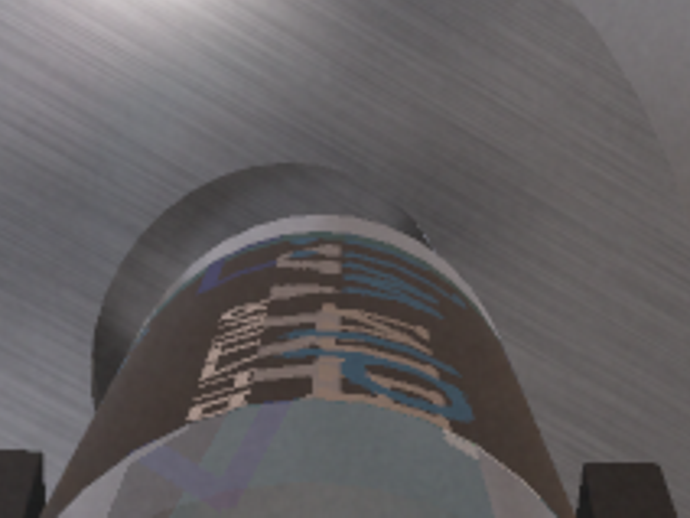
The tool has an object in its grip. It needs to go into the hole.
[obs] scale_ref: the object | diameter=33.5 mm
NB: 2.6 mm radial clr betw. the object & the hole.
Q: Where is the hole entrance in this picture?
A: (279, 351)
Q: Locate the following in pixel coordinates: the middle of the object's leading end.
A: (317, 417)
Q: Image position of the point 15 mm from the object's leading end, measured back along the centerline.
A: (314, 492)
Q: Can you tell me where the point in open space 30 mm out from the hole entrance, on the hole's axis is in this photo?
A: (316, 493)
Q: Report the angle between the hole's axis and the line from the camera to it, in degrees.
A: 21 degrees
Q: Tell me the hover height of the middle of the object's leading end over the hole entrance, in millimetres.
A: 26.6 mm
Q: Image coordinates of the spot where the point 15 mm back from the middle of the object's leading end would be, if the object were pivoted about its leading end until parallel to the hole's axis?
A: (345, 507)
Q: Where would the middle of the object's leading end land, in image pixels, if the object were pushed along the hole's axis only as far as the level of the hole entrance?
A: (284, 307)
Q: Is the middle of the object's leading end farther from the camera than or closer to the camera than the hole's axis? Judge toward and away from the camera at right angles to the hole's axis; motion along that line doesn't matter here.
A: closer
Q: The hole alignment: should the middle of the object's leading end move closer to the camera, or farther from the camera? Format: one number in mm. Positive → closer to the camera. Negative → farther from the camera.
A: -4.1
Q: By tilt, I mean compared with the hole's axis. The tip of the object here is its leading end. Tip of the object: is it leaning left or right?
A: Right.
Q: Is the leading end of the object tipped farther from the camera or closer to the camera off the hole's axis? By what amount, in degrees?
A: farther, 7 degrees
